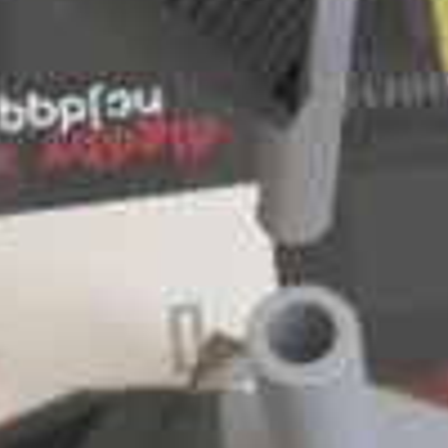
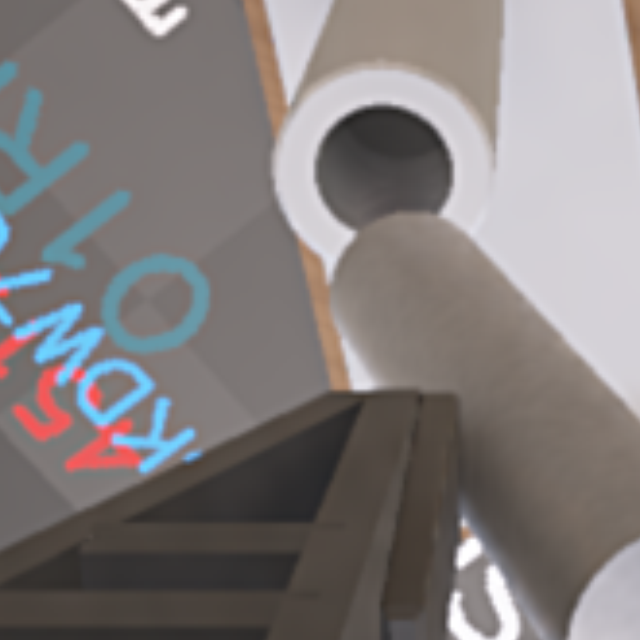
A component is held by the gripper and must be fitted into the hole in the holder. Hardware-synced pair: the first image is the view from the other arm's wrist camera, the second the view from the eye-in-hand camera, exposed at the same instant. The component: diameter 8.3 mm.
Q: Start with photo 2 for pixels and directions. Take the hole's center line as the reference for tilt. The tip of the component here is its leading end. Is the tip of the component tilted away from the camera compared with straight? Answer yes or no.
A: yes

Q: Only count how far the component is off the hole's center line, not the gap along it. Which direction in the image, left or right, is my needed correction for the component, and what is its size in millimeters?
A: Left, 2.6 mm

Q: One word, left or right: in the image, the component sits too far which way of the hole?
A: right

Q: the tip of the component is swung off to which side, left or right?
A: left

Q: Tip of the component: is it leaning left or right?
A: Left.

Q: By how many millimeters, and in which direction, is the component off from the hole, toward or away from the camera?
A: 1.1 mm toward the camera

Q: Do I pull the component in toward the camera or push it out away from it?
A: Push it out away from the camera, 1.1 mm.

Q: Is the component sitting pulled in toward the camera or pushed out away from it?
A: Pulled in toward the camera, 1.1 mm.
